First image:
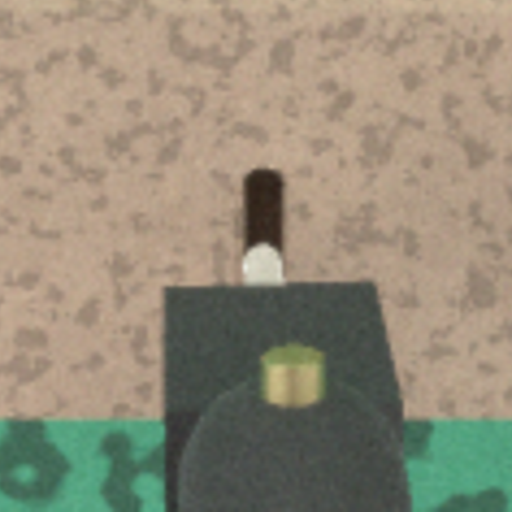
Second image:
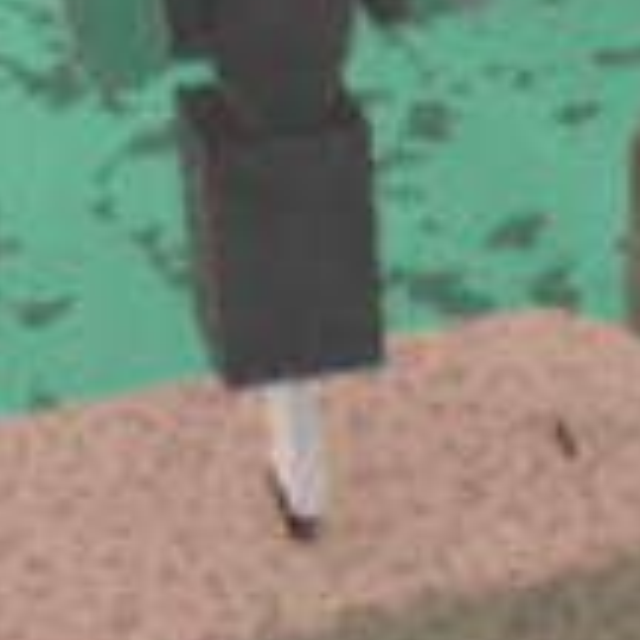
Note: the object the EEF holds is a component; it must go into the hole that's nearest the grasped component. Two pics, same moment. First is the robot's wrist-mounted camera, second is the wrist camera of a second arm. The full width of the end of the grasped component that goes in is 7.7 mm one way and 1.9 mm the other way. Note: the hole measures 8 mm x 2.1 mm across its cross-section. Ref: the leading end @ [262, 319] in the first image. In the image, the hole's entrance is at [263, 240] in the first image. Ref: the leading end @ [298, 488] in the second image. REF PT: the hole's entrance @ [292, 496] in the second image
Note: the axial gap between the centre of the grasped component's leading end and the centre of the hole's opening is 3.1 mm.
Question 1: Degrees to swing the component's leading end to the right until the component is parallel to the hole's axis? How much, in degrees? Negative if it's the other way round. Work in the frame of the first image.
3
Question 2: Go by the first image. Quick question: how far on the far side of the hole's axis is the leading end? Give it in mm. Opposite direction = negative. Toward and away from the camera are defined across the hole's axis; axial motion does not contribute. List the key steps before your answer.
The first image: leading end at [262, 319], hole at [263, 240]
The second image: leading end at [298, 488], hole at [292, 496]
Let g be the gap along the axis, d the offset away from the first image's camera, and s the offset to the right in the first image
s ≈ 0.2 mm
In the first image it looks 3.8 mm out along the axis: 0.54 g + 0.84 d = 3.8
In the second image it looks 0.5 mm out along the axis: 0.71 g - 0.7 d + 0.08 s = 0.5
Solving: g = 3.1 mm, d = 2.5 mm
=> 2.5
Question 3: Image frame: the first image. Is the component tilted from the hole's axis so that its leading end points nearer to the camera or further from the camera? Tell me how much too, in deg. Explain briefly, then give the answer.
If it were straight, the component would be seen about 34° from end-on
It's seen about 19° from end-on
Its tail end leans 34 - 19 = 15° nearer to the camera, so its leading end points further from the camera
=> Further, 15 degrees
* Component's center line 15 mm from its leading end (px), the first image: [274, 432]
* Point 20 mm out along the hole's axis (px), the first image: [251, 493]
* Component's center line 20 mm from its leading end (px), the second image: [276, 193]
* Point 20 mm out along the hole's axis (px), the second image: [268, 256]
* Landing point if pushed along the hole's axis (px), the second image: [302, 523]
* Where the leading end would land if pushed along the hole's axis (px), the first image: [264, 283]
